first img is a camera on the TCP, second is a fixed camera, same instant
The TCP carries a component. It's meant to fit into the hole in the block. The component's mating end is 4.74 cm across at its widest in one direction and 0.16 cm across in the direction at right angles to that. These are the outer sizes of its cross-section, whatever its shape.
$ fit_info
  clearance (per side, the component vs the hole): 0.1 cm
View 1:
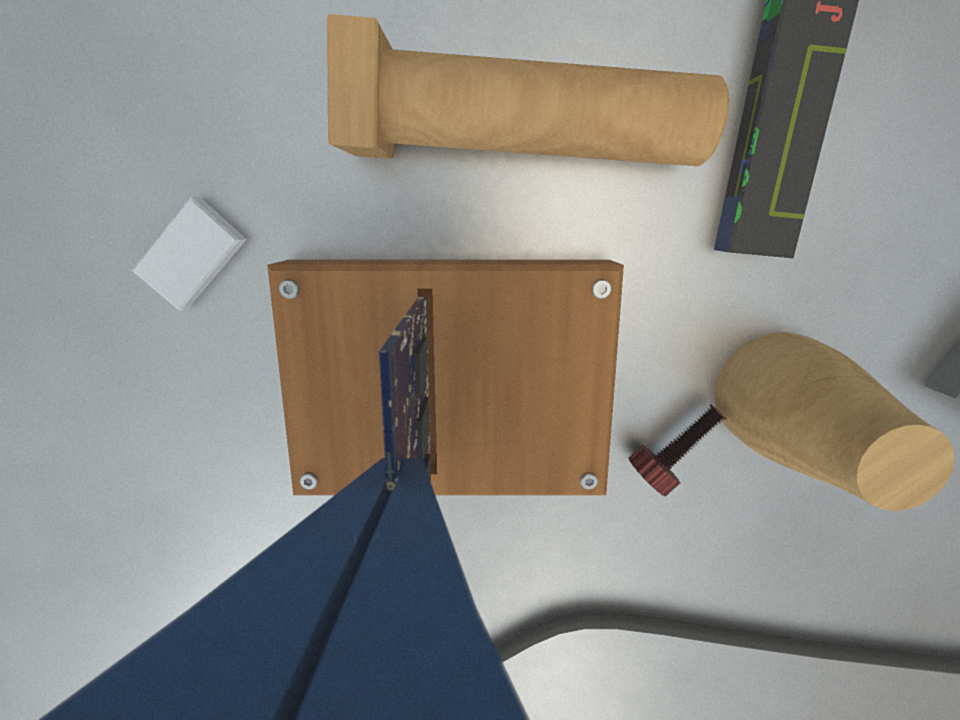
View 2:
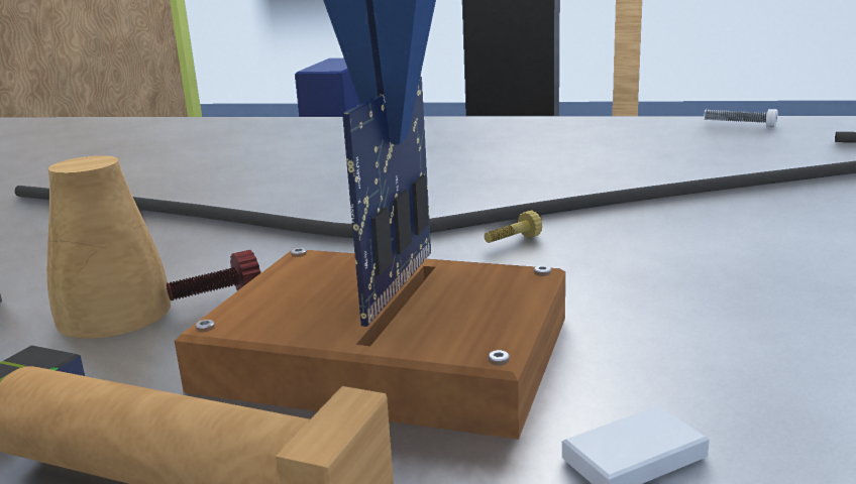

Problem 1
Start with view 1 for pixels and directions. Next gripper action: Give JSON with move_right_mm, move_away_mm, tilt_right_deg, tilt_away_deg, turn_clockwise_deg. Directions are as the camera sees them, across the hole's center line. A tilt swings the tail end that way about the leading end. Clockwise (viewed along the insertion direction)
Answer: {"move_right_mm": 0.1, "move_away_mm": -0.2, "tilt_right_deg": 0, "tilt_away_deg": 0, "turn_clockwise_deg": 0}
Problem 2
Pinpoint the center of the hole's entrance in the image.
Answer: [427, 386]
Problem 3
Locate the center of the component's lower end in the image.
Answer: [425, 392]
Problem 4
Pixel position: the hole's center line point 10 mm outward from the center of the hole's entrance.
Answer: [423, 400]
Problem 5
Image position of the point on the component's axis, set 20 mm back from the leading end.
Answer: [415, 425]
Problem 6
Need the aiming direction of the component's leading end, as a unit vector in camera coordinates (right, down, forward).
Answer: [0.00, -0.28, 0.96]
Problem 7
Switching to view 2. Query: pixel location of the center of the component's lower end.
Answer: [399, 286]
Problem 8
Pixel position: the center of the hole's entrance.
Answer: [399, 301]
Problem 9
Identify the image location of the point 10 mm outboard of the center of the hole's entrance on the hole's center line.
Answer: [397, 265]
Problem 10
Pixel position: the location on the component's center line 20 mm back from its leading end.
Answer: [394, 212]
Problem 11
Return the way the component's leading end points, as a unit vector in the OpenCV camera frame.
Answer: [0.05, 0.93, 0.35]
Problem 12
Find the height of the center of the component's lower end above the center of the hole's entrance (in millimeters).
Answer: 4.3
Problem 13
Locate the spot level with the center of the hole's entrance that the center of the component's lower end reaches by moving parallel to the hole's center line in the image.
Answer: [400, 301]
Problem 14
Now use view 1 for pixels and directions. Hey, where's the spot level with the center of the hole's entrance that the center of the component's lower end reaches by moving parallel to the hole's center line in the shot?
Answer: [427, 386]
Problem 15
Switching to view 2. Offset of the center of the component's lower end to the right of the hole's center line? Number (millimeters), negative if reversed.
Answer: 0.2
